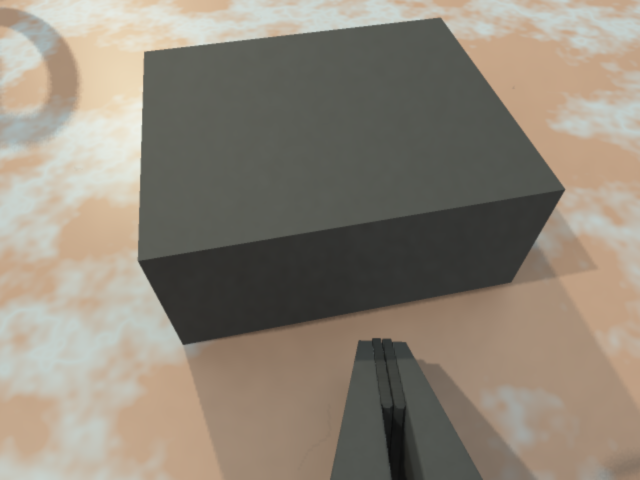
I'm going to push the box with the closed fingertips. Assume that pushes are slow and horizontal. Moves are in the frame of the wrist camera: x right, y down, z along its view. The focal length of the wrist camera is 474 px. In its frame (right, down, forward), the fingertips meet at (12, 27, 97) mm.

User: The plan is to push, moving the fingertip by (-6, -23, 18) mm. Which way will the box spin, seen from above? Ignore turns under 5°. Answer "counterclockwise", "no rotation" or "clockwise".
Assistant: no rotation

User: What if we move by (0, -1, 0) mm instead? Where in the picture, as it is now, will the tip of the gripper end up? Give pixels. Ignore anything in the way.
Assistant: (379, 365)
